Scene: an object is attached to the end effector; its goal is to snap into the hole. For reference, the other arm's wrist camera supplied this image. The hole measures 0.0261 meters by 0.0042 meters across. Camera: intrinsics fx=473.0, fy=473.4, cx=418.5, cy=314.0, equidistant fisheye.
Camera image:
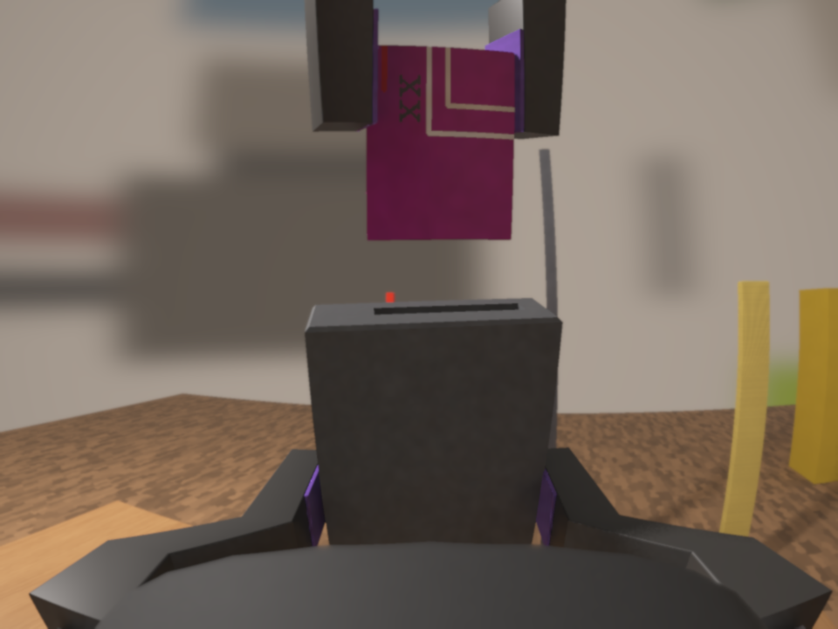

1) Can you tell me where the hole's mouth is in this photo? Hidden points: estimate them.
(449, 308)
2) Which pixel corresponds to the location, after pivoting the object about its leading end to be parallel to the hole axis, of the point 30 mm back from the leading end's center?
(440, 59)
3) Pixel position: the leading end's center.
(439, 239)
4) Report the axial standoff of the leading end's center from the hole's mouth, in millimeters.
12.1 mm
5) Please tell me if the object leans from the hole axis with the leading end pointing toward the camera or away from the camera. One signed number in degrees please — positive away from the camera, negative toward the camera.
0
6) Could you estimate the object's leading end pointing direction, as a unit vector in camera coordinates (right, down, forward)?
[-0.01, 0.96, 0.28]
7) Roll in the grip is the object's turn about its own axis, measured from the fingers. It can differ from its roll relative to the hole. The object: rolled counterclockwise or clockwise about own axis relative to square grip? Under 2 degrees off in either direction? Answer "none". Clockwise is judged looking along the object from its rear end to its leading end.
clockwise
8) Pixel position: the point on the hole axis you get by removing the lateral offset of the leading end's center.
(451, 238)
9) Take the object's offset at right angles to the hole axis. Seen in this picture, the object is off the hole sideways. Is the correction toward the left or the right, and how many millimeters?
Toward the right, 1.8 mm
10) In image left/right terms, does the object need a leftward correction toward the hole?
No
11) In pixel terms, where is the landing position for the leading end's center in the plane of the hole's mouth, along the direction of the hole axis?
(439, 309)
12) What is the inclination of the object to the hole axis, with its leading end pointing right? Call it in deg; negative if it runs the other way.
0
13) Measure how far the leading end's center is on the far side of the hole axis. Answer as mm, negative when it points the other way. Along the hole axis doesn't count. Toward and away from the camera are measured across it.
-0.6
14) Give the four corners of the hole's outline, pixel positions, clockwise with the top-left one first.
(373, 308), (518, 303), (525, 309), (374, 314)
